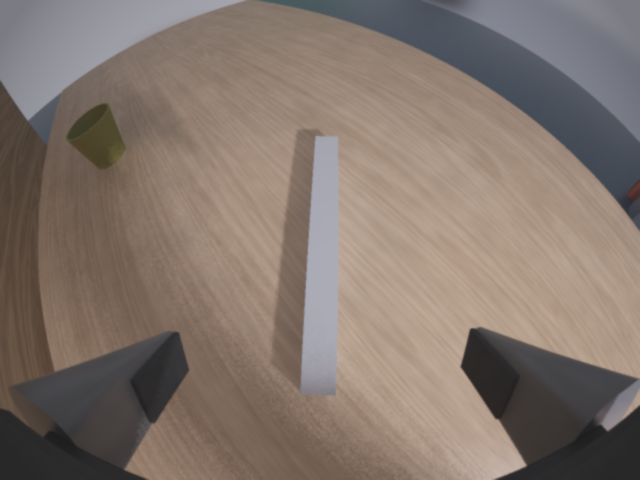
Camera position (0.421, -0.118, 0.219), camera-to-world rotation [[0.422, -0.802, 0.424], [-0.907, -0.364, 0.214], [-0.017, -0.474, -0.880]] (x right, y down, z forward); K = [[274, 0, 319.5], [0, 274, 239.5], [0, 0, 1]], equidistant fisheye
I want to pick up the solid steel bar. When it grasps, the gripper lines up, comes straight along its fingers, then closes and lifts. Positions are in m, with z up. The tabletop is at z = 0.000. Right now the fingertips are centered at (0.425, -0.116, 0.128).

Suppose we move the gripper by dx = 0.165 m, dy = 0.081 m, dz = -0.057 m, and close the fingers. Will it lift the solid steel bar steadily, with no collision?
No.

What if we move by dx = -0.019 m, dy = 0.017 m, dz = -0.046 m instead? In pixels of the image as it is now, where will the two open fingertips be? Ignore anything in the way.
(185, 375) and (378, 383)

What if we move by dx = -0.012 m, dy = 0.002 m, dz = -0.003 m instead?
(171, 375) and (447, 378)

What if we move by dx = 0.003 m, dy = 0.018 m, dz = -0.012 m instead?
(171, 326) and (413, 330)

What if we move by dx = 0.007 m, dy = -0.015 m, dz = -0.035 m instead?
(254, 362) and (461, 352)
